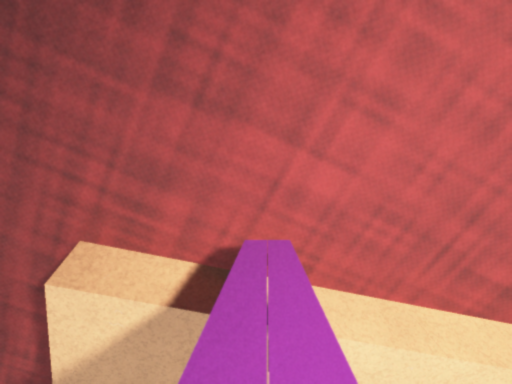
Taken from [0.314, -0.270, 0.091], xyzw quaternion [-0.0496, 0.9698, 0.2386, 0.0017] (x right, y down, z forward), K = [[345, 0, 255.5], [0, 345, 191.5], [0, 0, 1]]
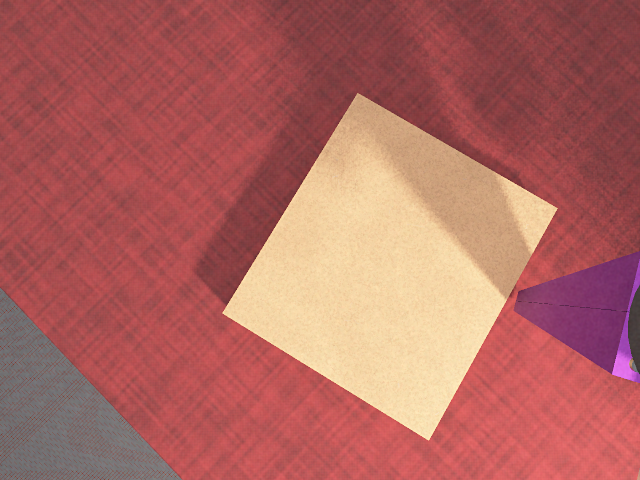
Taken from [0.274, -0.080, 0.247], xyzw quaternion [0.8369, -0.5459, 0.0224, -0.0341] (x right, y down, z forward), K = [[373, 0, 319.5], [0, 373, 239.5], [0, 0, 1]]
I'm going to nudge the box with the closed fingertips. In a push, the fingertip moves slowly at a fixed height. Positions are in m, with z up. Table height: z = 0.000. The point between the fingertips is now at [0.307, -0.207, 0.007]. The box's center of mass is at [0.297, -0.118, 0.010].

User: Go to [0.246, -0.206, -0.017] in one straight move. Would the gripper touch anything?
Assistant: Yes
